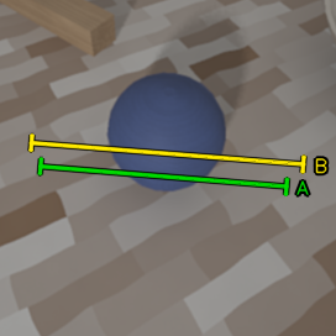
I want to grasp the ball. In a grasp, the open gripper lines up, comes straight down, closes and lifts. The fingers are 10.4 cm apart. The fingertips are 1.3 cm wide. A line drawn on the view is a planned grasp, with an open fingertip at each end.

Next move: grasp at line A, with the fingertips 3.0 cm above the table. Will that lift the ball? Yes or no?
No
